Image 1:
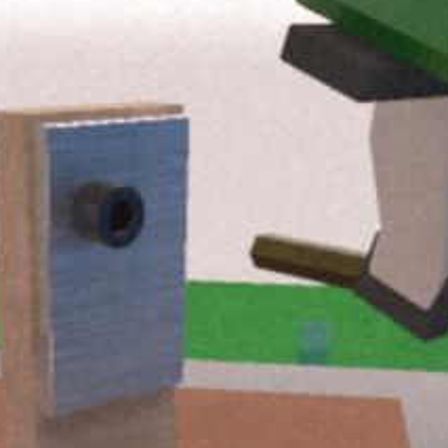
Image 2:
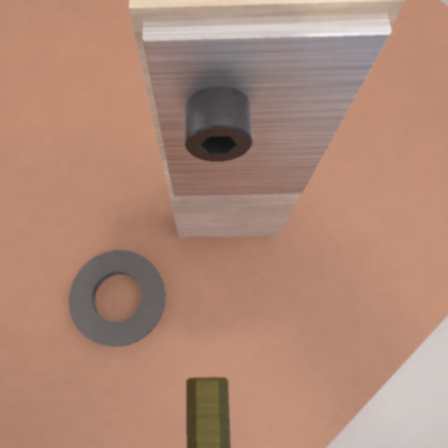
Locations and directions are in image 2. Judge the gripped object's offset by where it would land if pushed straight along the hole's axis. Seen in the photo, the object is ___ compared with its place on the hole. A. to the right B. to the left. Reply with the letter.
B

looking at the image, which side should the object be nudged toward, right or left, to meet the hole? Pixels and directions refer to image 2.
right
